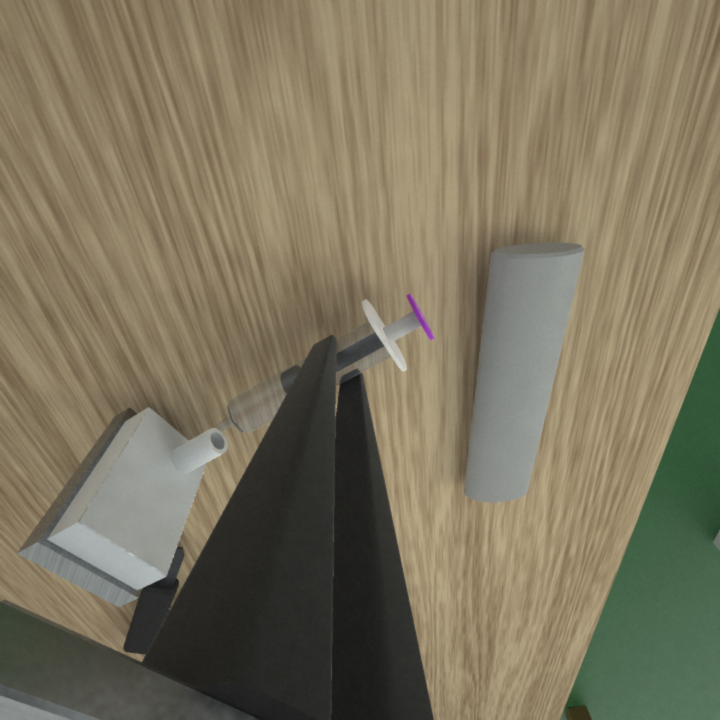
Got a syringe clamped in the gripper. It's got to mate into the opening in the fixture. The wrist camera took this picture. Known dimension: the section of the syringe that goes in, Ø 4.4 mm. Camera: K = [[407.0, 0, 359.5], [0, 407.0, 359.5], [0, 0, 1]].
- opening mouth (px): (217, 440)
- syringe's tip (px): (219, 427)
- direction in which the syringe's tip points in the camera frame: [-0.86, 0.47, 0.23]
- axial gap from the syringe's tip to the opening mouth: 4.4 mm
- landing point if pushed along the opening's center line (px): (211, 431)
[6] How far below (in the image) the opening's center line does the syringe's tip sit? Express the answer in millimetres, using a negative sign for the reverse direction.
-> -4.6
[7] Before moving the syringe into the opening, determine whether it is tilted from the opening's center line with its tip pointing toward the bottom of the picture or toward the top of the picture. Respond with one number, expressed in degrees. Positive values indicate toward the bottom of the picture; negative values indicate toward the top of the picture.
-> -1
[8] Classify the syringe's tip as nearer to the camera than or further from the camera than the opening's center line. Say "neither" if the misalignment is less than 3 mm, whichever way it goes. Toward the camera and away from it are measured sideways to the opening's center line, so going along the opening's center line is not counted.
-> neither
